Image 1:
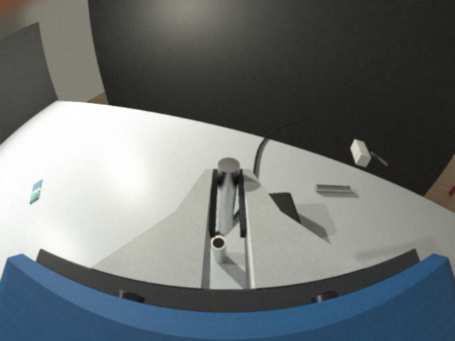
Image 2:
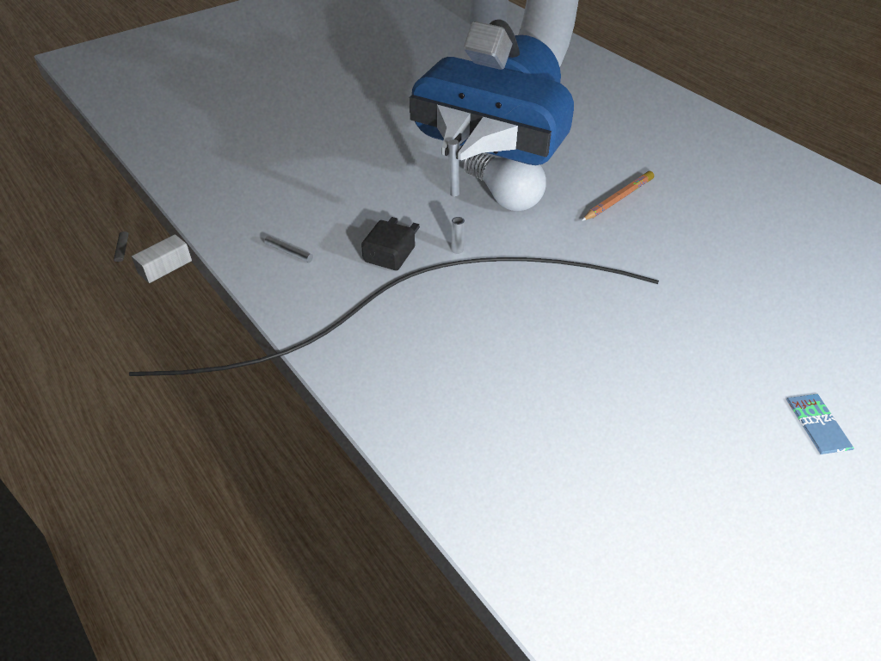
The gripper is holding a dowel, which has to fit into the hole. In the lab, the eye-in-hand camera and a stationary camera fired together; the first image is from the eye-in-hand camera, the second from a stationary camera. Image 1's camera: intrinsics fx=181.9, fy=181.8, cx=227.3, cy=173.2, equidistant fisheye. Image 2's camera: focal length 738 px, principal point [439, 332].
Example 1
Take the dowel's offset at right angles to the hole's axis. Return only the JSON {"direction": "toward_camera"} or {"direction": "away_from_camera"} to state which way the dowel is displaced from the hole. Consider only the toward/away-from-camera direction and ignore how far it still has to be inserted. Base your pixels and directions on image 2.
{"direction": "away_from_camera"}

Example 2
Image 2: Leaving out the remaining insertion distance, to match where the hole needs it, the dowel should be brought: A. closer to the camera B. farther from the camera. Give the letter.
A

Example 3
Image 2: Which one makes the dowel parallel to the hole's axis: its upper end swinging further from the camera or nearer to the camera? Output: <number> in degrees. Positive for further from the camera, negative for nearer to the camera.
-1
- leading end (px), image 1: [224, 227]
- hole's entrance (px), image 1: [218, 242]
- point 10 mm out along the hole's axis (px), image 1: [217, 236]
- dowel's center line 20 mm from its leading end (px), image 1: [225, 208]
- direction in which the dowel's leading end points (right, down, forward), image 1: [-0.04, 0.70, 0.71]
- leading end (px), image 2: [454, 193]
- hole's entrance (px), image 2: [458, 220]
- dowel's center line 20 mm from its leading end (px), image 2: [454, 173]
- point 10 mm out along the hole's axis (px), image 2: [458, 211]
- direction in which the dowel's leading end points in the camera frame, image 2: [0.03, 0.71, 0.70]
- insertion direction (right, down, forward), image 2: [0.00, 0.70, 0.72]
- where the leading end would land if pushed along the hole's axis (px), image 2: [454, 218]
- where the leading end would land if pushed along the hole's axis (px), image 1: [225, 244]
